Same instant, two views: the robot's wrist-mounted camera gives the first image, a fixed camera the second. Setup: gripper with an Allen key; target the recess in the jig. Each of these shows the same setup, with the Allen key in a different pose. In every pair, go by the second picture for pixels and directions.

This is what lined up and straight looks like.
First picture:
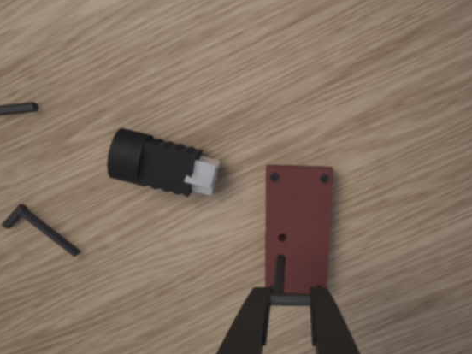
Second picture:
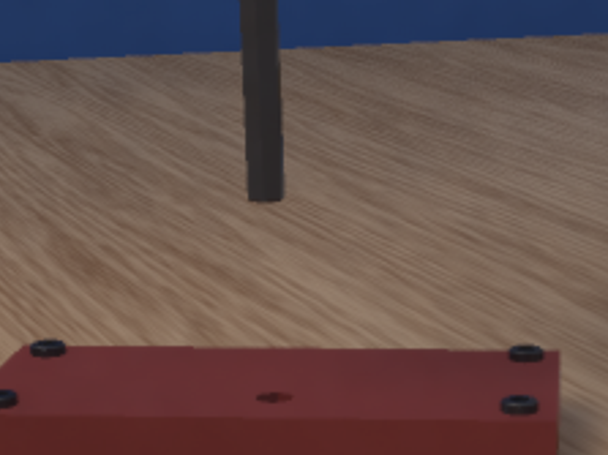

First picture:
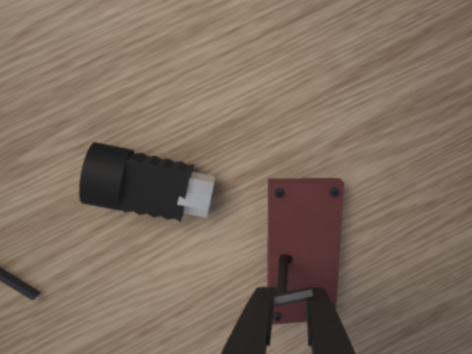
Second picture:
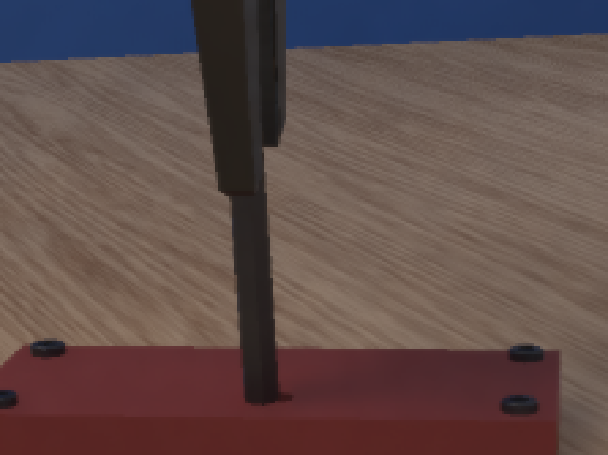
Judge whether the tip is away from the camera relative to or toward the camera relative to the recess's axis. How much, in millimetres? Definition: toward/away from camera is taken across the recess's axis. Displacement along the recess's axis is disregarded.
Toward, 2 mm
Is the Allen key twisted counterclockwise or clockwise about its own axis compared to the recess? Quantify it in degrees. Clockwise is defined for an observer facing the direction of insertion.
Counterclockwise, 14°
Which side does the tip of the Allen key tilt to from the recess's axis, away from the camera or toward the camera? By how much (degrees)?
Away, 9°
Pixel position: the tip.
(262, 398)

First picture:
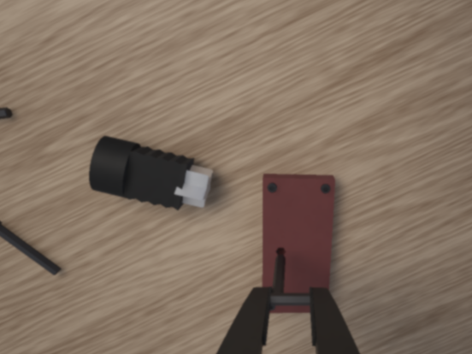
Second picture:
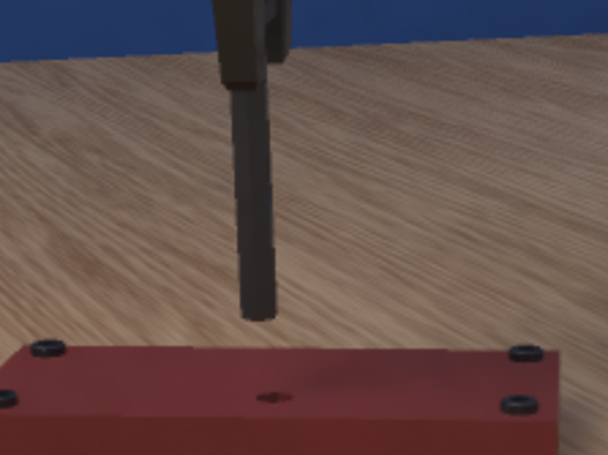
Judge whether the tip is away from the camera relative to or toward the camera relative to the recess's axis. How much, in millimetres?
0 mm
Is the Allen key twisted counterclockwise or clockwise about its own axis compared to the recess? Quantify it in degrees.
Counterclockwise, 1°
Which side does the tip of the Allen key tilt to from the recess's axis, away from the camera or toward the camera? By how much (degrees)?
Away, 2°
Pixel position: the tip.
(259, 317)
